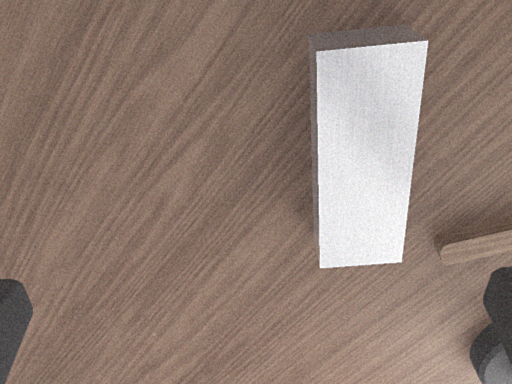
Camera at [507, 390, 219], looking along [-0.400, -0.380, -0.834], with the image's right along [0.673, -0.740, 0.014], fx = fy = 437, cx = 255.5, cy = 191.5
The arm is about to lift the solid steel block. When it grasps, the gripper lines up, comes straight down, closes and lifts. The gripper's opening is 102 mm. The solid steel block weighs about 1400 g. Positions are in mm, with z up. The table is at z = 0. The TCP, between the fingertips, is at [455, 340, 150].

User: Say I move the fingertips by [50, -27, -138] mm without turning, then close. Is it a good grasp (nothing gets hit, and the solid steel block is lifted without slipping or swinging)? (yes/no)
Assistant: no
